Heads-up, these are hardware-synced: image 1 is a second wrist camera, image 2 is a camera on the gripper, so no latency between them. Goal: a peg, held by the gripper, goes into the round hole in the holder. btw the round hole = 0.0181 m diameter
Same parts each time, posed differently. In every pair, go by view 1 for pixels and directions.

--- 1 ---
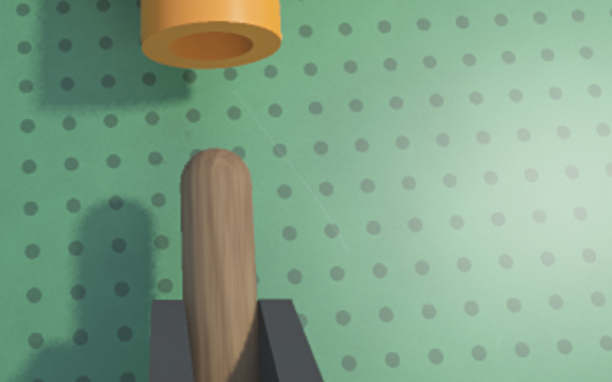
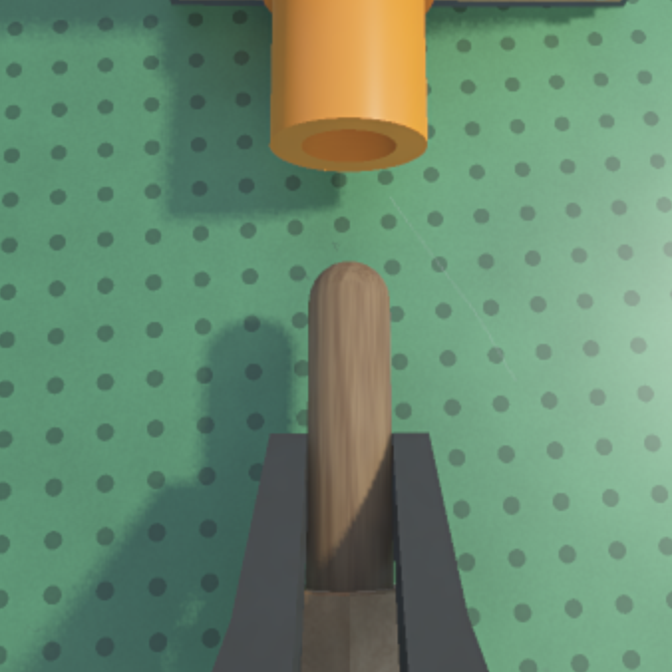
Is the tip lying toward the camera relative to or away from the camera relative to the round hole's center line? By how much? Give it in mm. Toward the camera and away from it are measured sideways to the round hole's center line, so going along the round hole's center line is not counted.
0.0 mm

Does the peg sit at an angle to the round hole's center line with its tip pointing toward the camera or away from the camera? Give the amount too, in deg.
0°
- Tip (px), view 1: x=214, y=149

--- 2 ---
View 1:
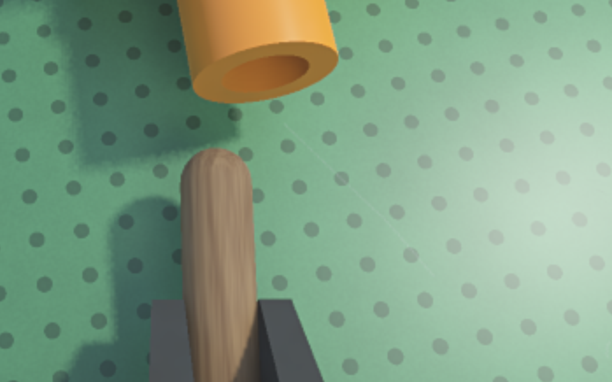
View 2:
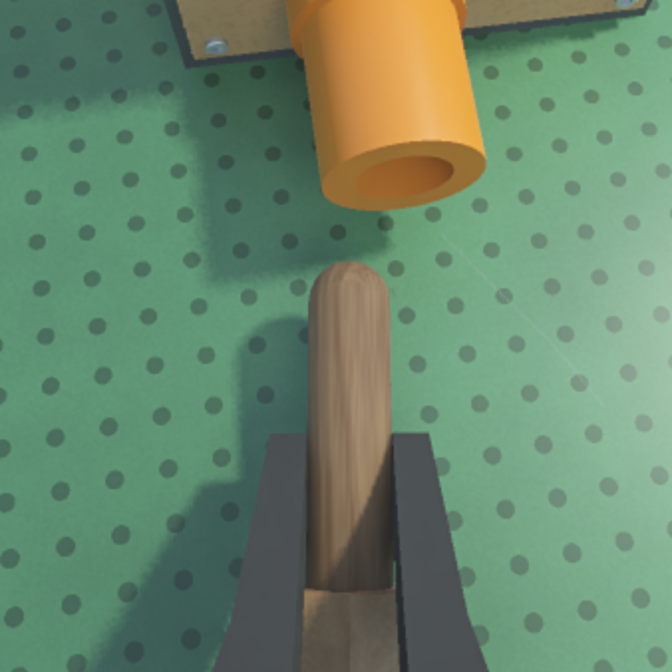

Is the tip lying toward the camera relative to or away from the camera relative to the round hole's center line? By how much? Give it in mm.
Away, 6.9 mm

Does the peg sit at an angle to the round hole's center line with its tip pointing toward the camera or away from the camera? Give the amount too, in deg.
Toward, 4°
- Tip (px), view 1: x=214, y=149

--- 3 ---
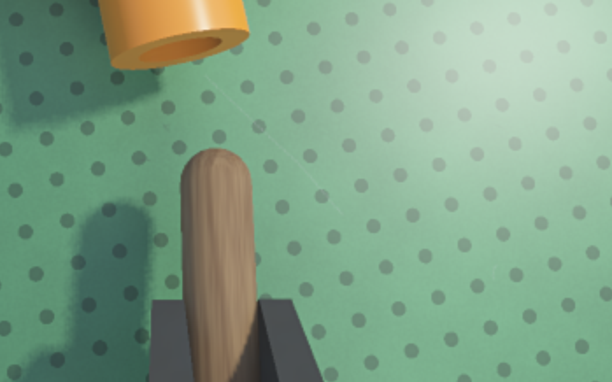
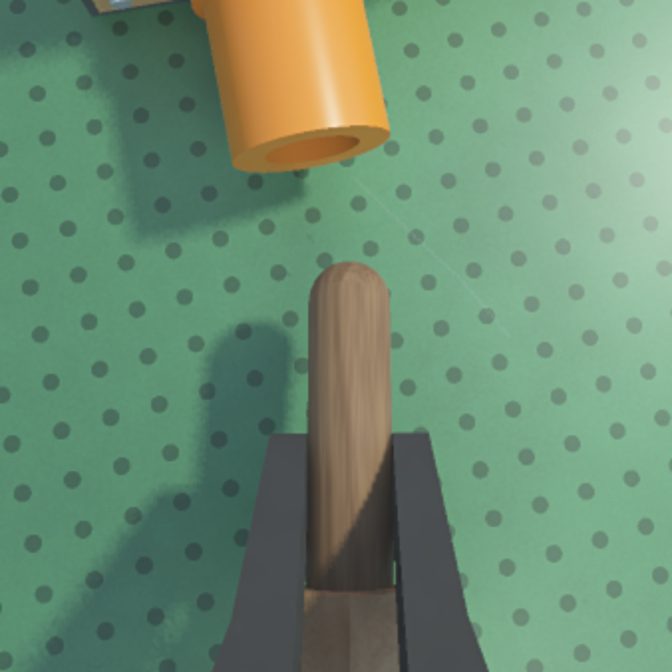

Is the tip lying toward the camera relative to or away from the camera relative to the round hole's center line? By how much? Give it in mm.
Away, 0.4 mm

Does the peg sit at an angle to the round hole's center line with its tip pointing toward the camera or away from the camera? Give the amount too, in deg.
Away, 8°
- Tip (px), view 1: x=214, y=149
